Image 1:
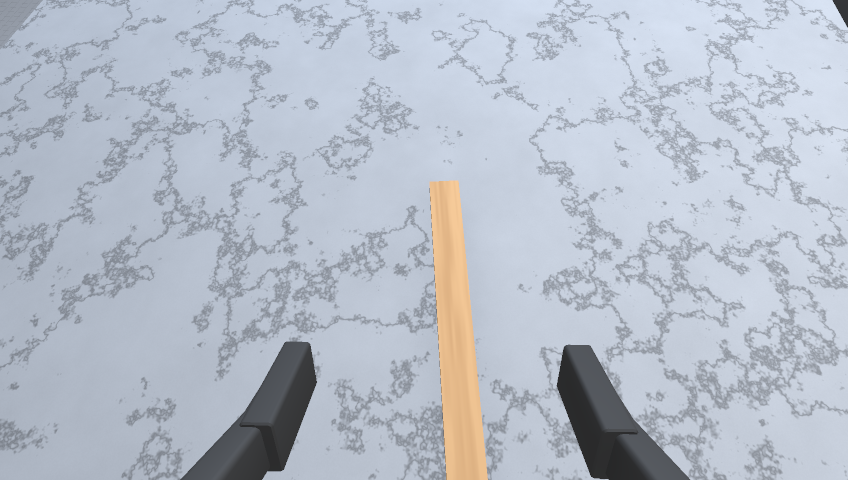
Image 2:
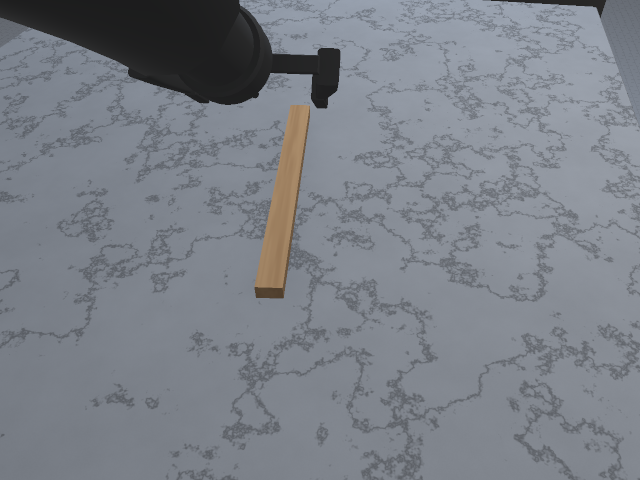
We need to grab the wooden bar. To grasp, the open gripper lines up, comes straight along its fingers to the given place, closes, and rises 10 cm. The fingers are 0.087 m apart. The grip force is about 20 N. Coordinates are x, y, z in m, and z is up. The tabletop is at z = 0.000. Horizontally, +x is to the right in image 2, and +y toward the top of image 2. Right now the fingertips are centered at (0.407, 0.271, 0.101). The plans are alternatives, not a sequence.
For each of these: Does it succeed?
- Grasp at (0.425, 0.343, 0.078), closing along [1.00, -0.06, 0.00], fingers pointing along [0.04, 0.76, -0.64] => No.
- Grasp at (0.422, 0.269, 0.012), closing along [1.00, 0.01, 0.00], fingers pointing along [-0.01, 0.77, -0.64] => Yes.
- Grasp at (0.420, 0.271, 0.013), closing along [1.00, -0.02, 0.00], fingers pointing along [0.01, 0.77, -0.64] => Yes.
